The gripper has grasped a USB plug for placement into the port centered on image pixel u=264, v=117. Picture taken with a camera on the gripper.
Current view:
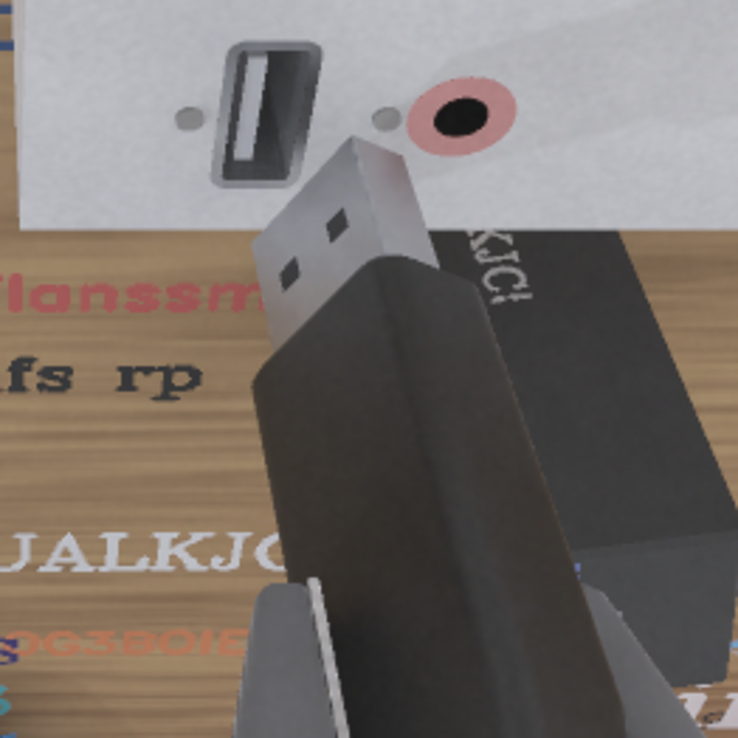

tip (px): [324, 199]
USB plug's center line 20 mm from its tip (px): [388, 441]
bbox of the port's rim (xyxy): [220, 50, 311, 180]
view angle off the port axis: 44 degrees
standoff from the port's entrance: 4.6 mm
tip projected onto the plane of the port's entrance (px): [313, 153]
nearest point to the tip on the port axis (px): [274, 163]
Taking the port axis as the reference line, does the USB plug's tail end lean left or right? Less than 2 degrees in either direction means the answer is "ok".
ok
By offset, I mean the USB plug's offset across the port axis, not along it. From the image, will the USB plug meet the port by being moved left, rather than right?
Yes
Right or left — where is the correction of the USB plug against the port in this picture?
Left
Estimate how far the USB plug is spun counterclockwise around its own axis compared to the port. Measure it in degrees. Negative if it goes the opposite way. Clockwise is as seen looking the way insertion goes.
-28
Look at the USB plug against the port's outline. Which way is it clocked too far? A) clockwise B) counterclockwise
A
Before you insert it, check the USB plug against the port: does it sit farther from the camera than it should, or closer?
Farther
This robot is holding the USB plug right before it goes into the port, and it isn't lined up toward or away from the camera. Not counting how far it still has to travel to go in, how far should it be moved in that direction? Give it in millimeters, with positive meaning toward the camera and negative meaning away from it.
+4.5 mm
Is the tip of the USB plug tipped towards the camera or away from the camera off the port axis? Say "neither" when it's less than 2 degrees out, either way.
neither
